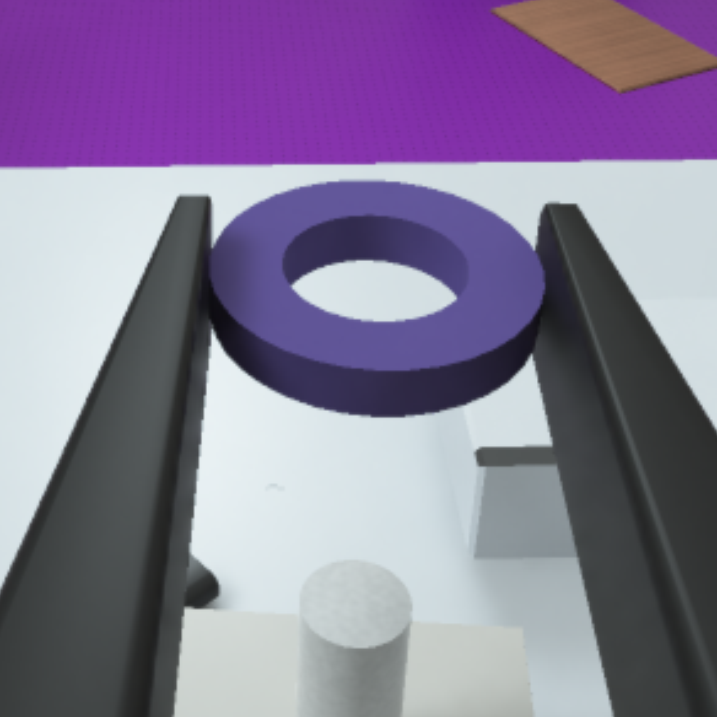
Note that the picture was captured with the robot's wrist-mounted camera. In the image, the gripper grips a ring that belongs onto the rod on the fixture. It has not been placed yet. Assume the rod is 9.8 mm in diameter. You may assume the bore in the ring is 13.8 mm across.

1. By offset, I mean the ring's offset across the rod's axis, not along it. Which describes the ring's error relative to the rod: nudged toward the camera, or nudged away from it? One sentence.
It's nudged away from the camera.
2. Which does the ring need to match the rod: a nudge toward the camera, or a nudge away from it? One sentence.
It needs a nudge toward the camera.
